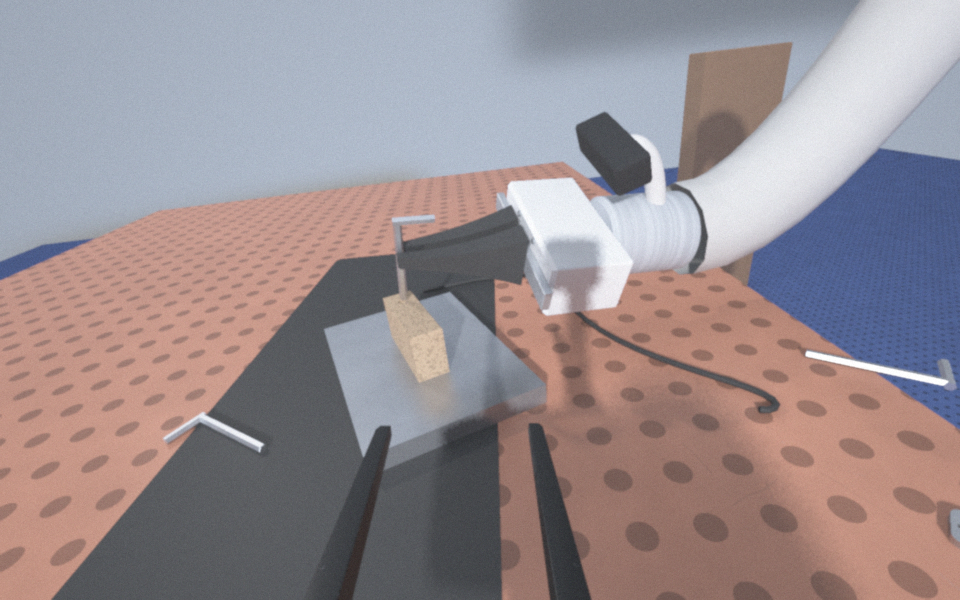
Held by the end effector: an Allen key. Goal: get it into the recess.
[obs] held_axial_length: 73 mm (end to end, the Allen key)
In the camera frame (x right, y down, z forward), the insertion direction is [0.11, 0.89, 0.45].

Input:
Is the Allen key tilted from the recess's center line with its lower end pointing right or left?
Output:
Left
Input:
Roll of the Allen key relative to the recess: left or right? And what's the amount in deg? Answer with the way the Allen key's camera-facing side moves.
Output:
Unclear from this view: somewhere between 51° left and 9° right. A closer look or another angle would help.
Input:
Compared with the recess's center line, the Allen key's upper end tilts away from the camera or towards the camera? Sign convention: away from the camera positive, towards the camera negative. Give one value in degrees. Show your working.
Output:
If it were straight, the Allen key would be seen about 65° from end-on
It's seen about 46° from end-on
Its upper end leans 65 - 46 = 19° towards the camera, so its lower end points away from the camera
Answer: -19
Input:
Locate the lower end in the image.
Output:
[403, 298]
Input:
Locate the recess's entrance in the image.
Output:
[402, 301]
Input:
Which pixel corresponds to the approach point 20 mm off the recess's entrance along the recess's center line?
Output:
[397, 277]
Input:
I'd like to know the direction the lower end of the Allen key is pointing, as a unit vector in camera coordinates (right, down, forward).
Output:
[-0.06, 0.71, 0.70]
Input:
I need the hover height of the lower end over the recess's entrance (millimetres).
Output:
1.9 mm
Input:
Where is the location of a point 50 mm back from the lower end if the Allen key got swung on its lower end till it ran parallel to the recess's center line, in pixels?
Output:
[391, 236]
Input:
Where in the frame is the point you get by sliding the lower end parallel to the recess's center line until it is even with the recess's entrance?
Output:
[404, 300]
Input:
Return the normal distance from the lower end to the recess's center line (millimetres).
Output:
1.8 mm
